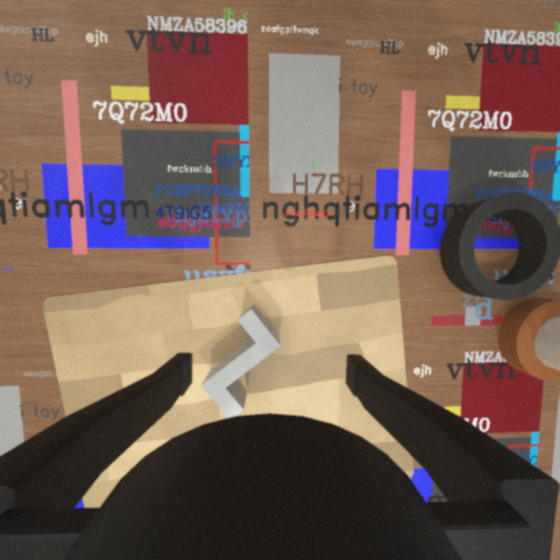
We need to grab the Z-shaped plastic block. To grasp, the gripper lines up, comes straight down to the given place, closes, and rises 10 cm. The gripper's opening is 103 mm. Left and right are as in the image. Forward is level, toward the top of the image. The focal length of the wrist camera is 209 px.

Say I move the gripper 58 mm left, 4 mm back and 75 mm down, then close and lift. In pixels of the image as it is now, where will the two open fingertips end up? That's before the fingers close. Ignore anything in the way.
[162, 336] and [264, 337]

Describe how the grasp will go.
A finger hits the Z-shaped plastic block on the way in.

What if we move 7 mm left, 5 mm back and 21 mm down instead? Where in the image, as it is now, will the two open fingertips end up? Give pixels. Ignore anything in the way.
[194, 361] and [327, 362]

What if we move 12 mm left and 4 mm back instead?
[174, 373] and [328, 374]

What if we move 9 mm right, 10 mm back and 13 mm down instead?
[212, 372] and [351, 372]

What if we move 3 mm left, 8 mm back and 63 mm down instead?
[214, 344] and [320, 345]

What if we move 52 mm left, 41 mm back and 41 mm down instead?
[150, 391] and [269, 391]

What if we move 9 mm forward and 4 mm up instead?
[189, 356] and [348, 357]

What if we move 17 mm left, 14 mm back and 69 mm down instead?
[202, 347] and [305, 348]

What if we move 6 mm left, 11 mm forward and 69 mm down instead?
[212, 322] and [315, 324]
